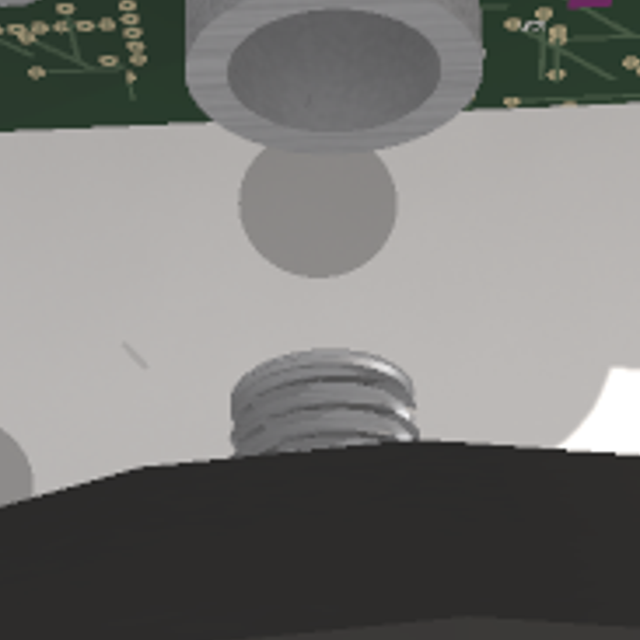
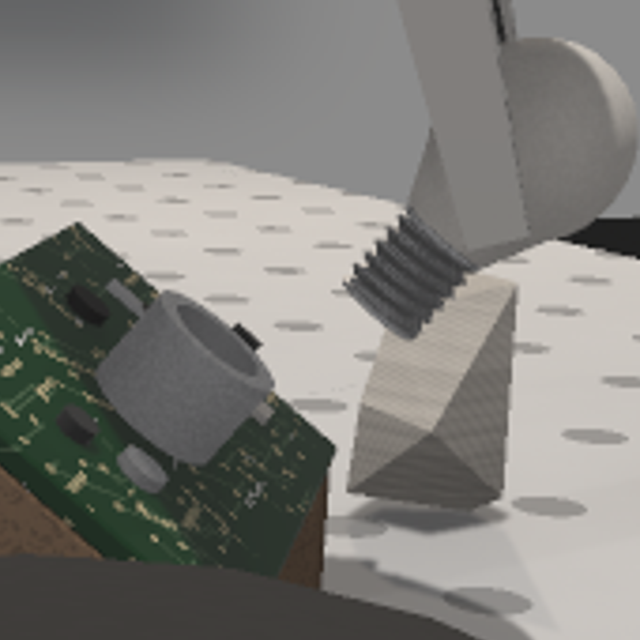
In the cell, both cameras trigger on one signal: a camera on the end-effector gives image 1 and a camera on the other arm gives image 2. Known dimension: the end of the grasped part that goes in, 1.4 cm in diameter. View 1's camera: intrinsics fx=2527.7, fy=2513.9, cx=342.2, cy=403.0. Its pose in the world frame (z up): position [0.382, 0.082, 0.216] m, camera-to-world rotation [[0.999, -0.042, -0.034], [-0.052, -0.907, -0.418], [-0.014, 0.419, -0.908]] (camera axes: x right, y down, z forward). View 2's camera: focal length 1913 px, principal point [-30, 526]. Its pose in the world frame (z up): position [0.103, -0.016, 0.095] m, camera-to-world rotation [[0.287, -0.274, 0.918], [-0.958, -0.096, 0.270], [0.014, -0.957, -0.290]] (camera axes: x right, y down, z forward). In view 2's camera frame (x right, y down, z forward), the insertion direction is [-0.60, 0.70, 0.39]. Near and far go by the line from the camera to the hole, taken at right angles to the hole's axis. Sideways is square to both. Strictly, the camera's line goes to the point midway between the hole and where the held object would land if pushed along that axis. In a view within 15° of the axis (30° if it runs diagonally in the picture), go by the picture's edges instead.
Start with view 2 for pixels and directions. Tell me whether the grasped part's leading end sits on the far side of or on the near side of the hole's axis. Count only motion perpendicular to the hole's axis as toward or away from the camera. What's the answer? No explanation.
Near side
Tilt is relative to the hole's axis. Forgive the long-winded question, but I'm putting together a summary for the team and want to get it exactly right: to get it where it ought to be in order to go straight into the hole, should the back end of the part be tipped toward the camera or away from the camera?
Toward
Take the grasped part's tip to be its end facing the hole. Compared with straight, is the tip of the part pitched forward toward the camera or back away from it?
The tip is pitched forward toward the camera.
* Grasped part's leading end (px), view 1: [322, 390]
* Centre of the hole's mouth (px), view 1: [334, 73]
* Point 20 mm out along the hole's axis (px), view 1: [340, 313]
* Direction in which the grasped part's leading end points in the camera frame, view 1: [-0.06, -0.89, 0.46]
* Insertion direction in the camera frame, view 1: [-0.02, -0.89, 0.46]
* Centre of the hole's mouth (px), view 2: [217, 340]
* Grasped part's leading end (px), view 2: [376, 310]
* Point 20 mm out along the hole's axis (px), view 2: [309, 235]
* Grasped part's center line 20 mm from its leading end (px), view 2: [476, 200]
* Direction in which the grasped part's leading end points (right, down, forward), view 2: [-0.61, 0.71, 0.36]
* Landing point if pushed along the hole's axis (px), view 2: [288, 406]
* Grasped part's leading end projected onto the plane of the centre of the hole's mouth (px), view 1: [317, 178]
